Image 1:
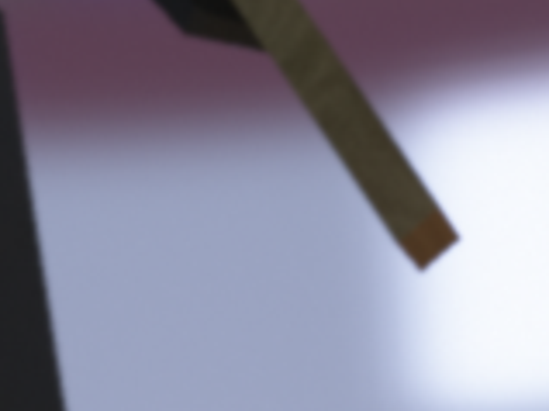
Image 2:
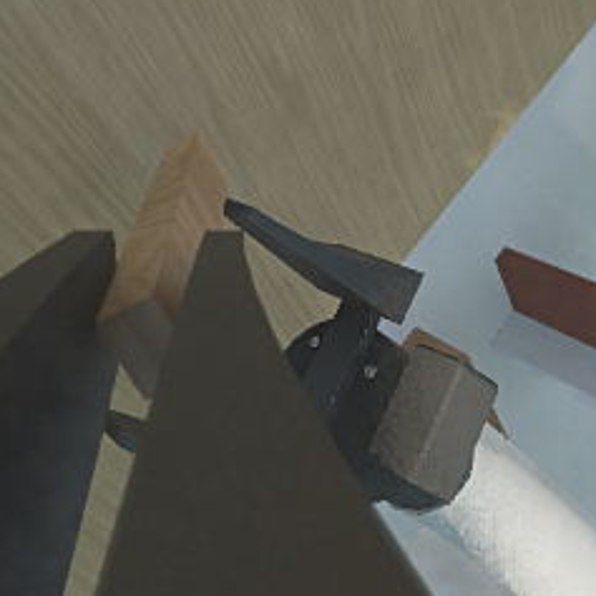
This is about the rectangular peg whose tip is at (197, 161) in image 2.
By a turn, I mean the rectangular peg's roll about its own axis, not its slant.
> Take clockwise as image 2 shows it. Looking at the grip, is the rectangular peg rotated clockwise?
no
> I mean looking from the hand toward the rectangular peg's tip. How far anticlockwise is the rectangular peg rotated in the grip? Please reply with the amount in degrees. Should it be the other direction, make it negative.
28
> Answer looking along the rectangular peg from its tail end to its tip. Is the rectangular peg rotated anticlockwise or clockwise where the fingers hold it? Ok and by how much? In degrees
28° anticlockwise
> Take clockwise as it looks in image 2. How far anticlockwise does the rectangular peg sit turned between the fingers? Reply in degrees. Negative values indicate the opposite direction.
28
